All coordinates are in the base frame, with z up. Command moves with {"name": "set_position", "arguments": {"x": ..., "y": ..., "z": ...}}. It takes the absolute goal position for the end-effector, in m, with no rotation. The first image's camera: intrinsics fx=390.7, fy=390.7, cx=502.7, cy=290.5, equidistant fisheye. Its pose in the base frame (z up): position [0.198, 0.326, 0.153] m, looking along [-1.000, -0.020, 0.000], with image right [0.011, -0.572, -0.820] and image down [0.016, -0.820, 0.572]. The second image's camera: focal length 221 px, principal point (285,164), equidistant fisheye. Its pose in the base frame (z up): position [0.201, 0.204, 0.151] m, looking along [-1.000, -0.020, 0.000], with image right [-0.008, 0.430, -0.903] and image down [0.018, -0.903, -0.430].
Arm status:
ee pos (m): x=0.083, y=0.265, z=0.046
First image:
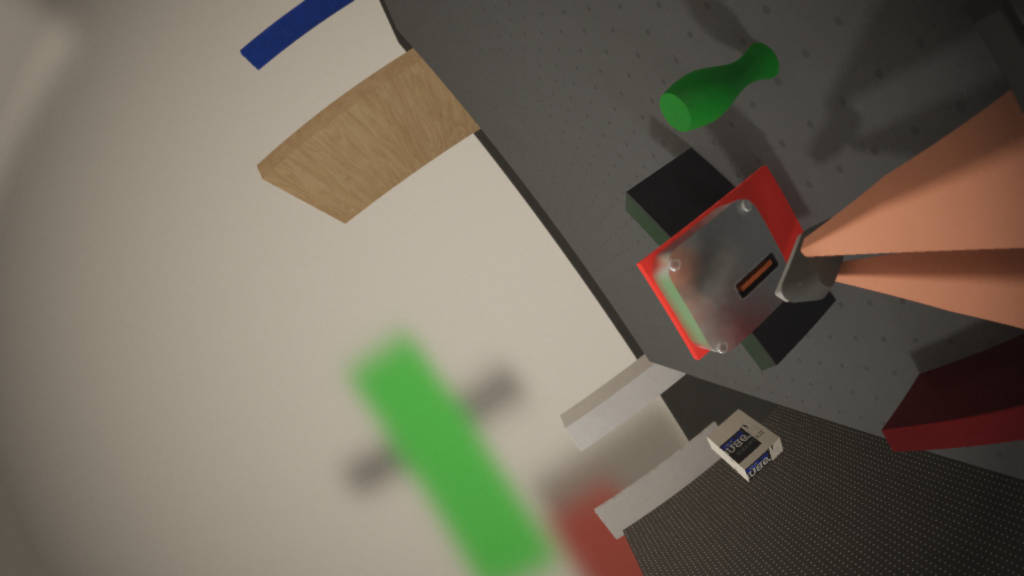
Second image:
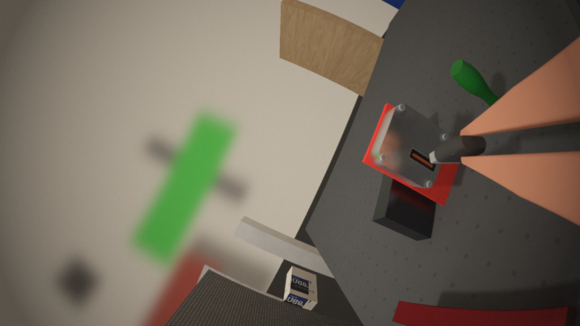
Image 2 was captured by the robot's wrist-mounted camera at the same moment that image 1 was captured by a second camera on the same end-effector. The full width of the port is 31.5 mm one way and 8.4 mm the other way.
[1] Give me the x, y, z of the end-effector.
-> x=0.083, y=0.265, z=0.046
